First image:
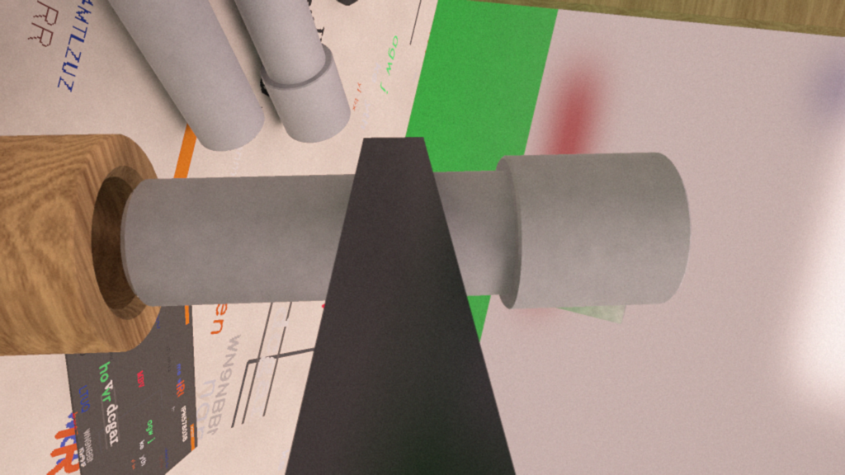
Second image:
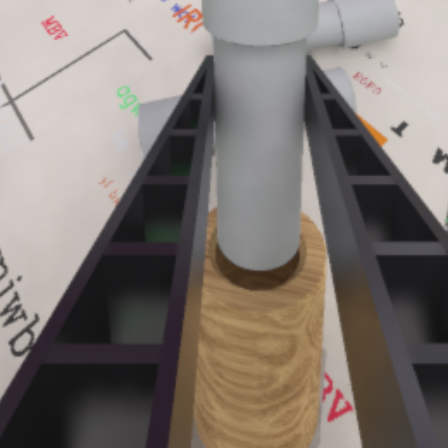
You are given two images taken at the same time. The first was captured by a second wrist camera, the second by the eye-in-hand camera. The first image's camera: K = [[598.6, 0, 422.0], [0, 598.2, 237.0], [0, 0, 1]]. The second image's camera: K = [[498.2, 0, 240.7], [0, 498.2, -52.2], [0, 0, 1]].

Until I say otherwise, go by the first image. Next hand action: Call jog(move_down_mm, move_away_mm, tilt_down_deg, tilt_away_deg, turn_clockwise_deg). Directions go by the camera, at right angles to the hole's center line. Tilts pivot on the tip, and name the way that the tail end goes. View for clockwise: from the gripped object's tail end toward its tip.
jog(-0.1, -0.4, 0, 0, 0)
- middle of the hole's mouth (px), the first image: [129, 242]
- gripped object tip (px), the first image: [146, 242]
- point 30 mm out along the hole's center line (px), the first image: [289, 238]
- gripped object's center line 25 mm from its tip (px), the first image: [279, 239]
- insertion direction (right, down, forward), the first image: [-1.00, 0.03, -0.05]
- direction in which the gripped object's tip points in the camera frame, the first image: [-1.00, 0.03, -0.05]
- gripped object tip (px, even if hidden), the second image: [258, 237]
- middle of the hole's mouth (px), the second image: [257, 246]
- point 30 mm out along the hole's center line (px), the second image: [258, 159]
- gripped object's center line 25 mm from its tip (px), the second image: [259, 165]
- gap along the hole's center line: 3 mm
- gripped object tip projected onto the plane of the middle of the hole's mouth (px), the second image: [258, 245]
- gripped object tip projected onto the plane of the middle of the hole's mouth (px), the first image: [130, 243]

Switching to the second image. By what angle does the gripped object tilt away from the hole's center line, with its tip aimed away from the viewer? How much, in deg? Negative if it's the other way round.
0

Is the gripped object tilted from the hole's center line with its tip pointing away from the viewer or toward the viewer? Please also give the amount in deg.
0°
